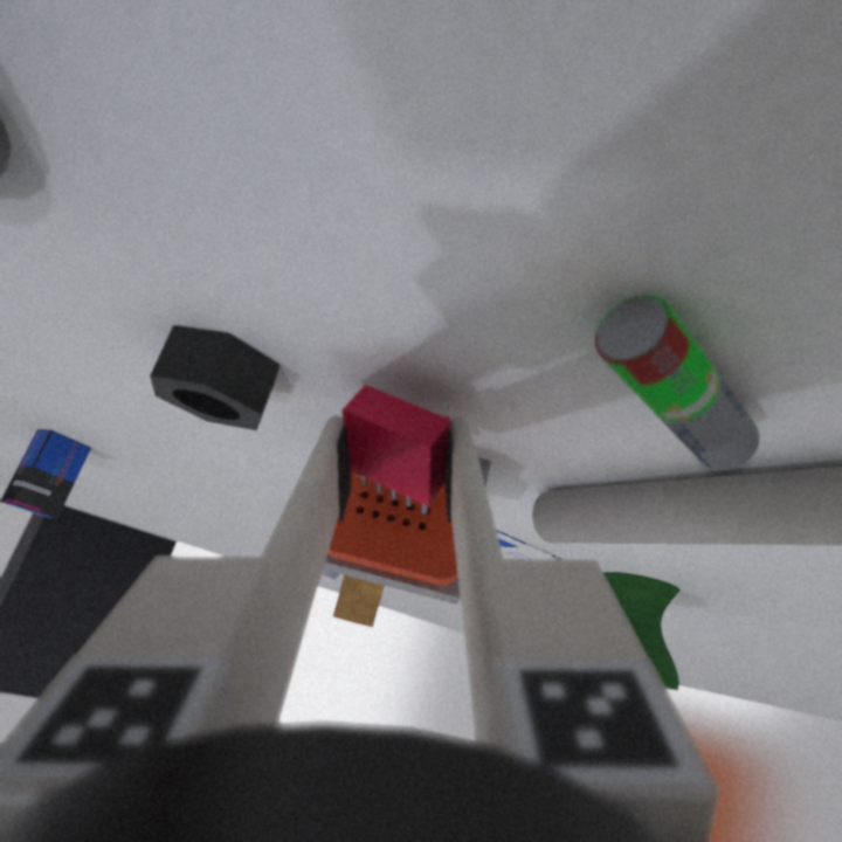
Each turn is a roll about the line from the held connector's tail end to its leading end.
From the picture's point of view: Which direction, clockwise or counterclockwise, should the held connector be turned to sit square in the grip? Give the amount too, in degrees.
Counterclockwise, 29 degrees

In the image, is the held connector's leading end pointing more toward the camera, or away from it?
Away

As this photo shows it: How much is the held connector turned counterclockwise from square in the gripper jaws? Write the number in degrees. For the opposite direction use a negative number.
-29

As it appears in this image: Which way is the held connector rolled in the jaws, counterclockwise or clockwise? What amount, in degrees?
Clockwise, 29 degrees

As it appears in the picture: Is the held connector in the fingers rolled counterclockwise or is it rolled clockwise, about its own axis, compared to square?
Clockwise
